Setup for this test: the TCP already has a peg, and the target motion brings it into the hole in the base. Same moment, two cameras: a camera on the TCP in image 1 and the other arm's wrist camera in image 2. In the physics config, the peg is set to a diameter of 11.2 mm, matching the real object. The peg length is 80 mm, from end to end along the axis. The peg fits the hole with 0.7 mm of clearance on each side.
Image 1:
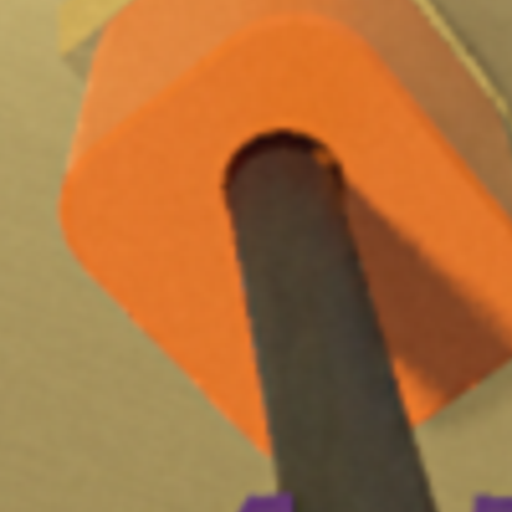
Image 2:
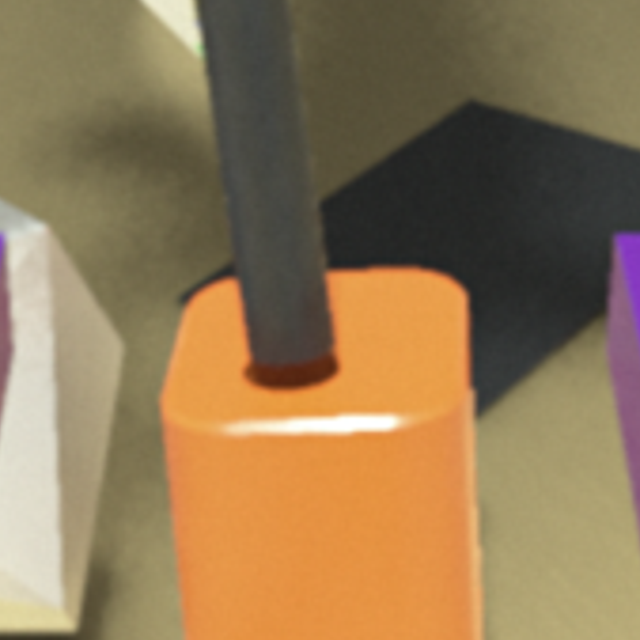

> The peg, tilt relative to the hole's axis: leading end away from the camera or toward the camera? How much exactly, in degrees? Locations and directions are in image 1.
0 deg
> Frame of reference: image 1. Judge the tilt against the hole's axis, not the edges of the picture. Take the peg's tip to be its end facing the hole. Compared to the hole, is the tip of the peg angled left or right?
Left.
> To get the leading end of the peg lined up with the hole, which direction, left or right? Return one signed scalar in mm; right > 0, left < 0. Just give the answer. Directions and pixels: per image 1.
0
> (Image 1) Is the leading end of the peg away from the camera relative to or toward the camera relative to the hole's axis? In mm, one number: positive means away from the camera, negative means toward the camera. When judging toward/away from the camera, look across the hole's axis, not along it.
0
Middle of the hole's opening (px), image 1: (284, 188)
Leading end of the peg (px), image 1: (284, 202)
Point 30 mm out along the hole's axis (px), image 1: (285, 319)
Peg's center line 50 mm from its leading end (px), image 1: (345, 457)
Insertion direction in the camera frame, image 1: [-0.08, -0.50, 0.86]
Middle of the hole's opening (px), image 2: (291, 369)
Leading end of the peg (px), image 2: (292, 347)
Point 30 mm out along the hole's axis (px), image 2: (273, 143)
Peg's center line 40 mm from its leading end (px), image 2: (247, 36)
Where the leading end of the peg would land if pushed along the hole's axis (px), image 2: (293, 368)
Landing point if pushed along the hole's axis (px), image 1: (284, 191)
